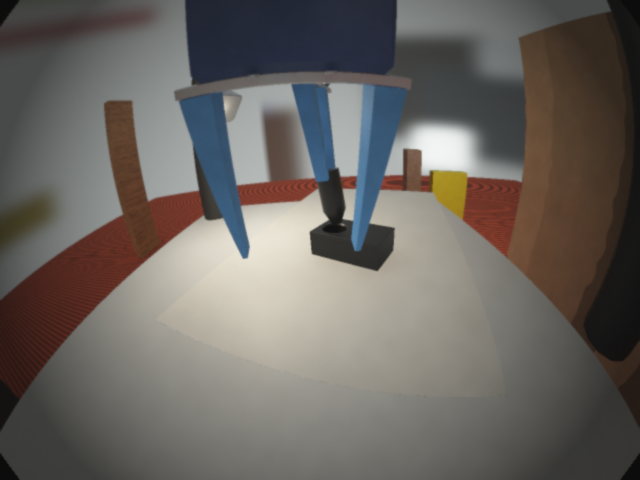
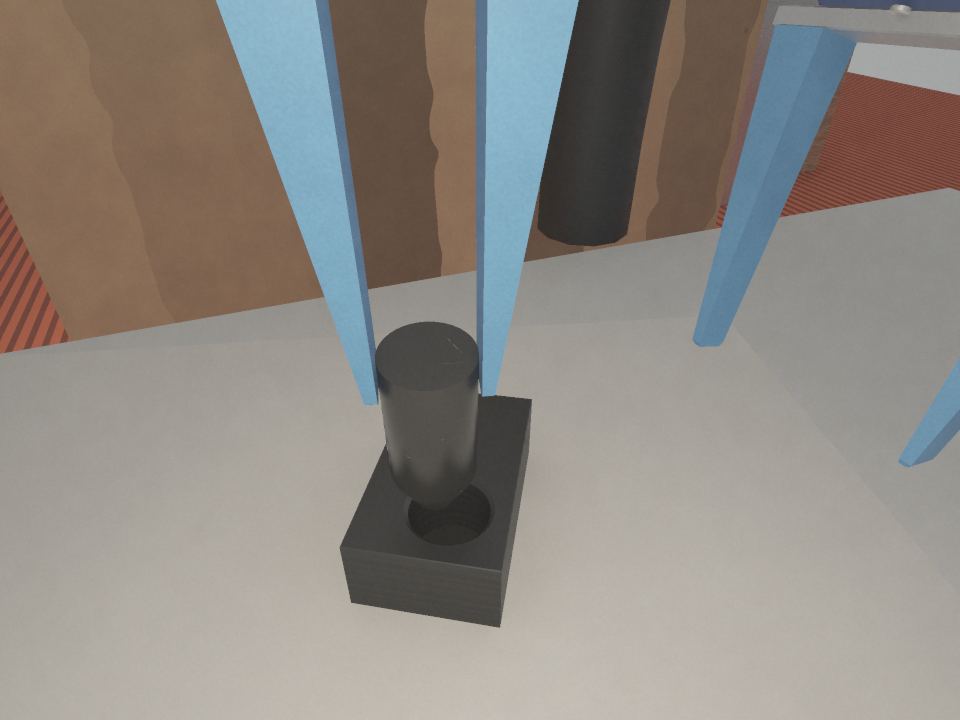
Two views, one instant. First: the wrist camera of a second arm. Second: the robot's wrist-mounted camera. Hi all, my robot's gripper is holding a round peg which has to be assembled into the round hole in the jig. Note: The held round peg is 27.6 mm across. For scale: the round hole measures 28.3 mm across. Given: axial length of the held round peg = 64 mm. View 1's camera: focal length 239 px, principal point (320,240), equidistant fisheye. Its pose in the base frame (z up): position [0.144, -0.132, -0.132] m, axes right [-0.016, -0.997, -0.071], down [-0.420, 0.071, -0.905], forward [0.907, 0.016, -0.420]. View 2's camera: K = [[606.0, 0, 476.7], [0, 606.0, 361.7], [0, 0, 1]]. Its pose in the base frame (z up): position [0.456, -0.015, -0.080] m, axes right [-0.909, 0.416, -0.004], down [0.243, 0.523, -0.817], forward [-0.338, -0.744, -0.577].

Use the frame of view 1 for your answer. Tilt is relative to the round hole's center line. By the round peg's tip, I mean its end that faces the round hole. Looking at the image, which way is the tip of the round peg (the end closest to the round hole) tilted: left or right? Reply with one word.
right

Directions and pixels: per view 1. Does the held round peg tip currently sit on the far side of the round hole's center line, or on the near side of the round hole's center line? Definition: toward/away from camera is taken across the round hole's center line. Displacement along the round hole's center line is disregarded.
far side

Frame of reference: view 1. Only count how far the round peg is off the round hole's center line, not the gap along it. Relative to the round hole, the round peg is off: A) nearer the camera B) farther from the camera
B

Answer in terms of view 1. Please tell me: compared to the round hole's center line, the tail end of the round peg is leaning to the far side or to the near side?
far side
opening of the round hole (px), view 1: (334,227)
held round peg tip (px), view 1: (336,222)
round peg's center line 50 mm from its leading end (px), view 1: (329,181)
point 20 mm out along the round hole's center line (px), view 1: (334,211)
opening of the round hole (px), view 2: (449,507)
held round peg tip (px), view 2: (435,495)
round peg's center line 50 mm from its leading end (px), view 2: (429,390)
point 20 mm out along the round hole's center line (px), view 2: (447,465)
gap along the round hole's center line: 5.3 mm
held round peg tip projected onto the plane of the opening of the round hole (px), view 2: (436,505)
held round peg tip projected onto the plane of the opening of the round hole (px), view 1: (336,226)

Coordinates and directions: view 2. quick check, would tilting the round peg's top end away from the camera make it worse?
no

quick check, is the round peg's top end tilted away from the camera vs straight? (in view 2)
no
